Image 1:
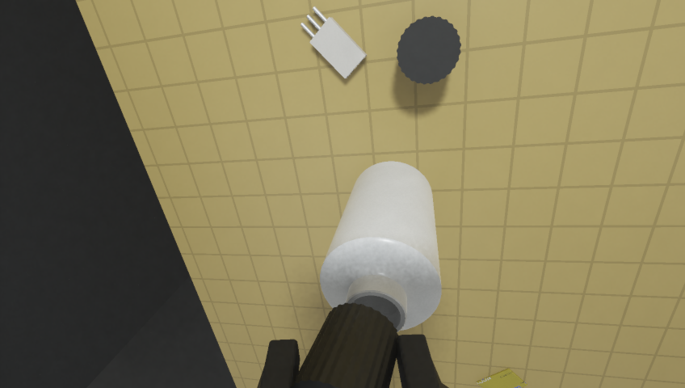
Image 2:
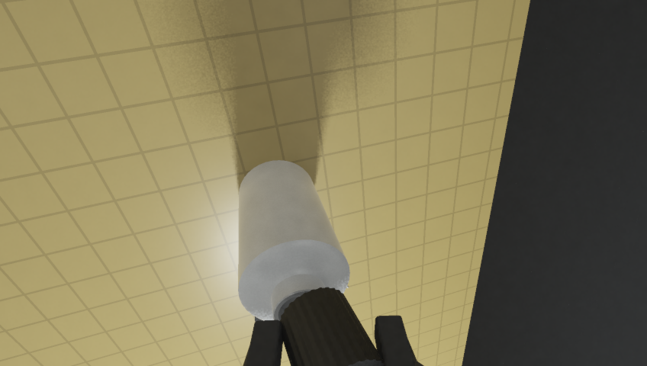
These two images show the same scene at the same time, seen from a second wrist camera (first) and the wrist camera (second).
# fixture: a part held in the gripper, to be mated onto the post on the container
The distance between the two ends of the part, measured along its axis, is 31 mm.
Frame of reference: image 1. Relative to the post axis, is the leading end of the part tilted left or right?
right
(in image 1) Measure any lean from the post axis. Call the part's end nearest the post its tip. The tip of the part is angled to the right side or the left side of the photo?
It is angled to the right side.
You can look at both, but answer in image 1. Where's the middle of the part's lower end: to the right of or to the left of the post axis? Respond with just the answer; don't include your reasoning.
left
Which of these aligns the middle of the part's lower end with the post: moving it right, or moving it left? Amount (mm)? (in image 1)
3.6 mm right
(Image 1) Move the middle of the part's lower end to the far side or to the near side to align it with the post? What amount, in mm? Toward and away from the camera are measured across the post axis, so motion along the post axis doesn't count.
4.1 mm to the near side
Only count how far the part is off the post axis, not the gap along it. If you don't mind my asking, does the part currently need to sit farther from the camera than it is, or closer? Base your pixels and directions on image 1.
closer
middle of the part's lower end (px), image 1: [362, 332]
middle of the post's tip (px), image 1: [374, 315]
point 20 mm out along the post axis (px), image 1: [367, 361]
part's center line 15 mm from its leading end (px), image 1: [349, 367]
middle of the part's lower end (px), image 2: [313, 314]
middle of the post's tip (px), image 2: [302, 311]
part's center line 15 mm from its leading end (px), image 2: [328, 347]
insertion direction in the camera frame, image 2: [-0.24, -0.47, 0.85]
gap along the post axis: 5.7 mm
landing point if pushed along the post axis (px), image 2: [311, 303]
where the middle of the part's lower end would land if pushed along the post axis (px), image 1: [364, 320]
